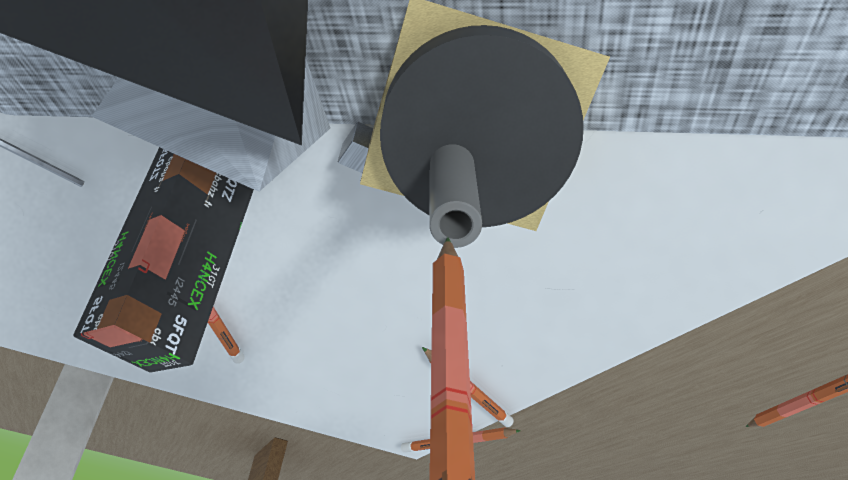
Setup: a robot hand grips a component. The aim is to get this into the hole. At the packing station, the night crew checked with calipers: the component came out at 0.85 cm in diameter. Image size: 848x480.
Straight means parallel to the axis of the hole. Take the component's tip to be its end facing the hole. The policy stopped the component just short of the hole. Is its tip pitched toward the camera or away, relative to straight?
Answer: Its tip is pitched toward the camera.
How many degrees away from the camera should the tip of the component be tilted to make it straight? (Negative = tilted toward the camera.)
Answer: 2°
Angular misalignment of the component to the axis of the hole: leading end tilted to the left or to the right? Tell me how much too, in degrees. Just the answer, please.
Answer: Right, 1°
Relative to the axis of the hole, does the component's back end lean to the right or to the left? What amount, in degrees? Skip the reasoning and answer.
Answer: Left, 1°
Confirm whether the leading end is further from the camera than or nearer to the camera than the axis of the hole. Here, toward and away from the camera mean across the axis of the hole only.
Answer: Further
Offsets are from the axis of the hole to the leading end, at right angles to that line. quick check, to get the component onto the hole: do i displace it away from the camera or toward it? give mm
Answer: toward the camera, 3.2 mm
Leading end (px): (447, 238)
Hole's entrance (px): (455, 225)
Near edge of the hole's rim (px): (455, 211)
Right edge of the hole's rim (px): (472, 224)
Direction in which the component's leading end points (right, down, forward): [0.02, -0.52, 0.85]
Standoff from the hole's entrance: 1.4 mm
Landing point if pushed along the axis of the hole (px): (447, 236)
